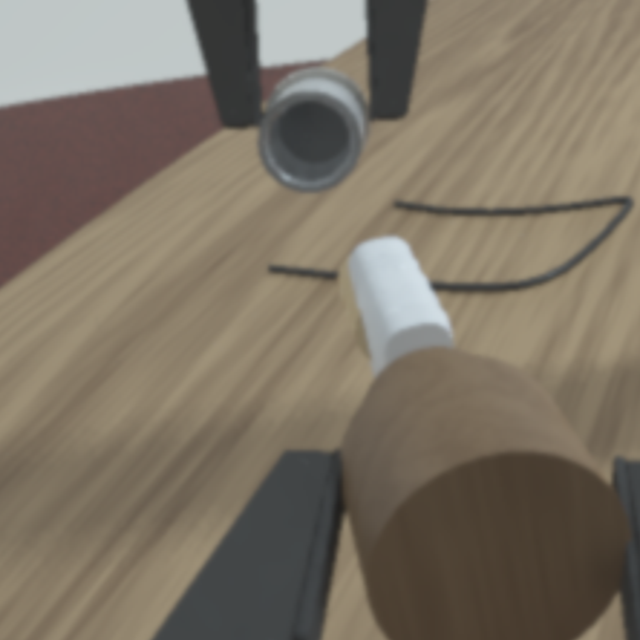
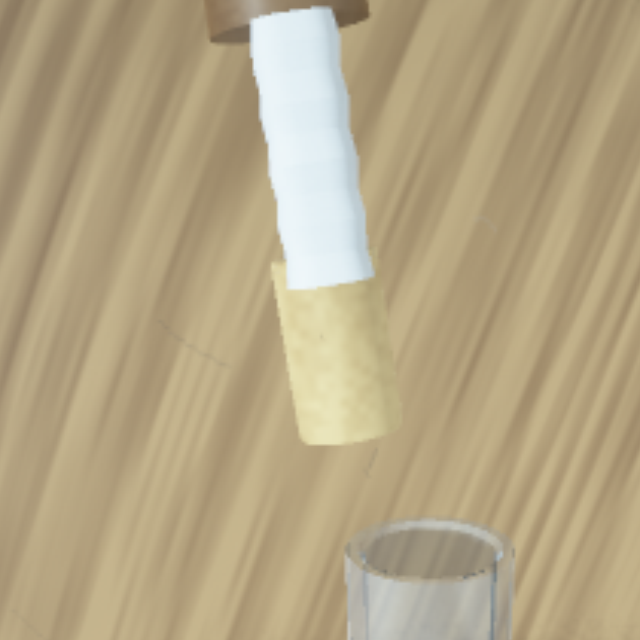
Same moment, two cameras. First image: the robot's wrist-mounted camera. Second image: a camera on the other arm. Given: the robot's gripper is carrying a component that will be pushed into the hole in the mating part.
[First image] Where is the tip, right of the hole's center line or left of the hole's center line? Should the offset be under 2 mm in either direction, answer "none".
right
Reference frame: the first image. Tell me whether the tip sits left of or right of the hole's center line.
right
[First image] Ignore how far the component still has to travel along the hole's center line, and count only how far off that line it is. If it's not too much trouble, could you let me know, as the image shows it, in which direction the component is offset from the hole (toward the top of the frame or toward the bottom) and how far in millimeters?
Toward the bottom of the frame, 25.5 mm
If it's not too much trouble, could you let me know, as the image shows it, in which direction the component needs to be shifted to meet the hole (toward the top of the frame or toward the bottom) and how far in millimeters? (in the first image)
Toward the top of the frame, 25.5 mm
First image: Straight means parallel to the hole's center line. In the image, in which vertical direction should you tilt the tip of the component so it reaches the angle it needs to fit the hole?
Down
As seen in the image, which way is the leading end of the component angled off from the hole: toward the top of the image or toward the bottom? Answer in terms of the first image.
top
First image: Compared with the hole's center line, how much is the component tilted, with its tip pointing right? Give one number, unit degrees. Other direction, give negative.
-9
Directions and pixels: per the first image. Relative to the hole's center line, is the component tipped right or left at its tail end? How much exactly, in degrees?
right, 9 deg
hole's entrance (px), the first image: [309, 142]
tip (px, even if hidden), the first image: [374, 278]
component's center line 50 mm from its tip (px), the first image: [425, 395]
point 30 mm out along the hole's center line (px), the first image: [298, 170]
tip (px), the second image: [352, 432]
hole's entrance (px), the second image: [430, 547]
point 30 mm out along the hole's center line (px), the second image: [433, 295]
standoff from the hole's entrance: 5.7 mm
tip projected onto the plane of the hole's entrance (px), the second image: [352, 471]
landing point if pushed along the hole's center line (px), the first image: [374, 270]
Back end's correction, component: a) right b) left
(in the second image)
a
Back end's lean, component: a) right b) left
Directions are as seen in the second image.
b
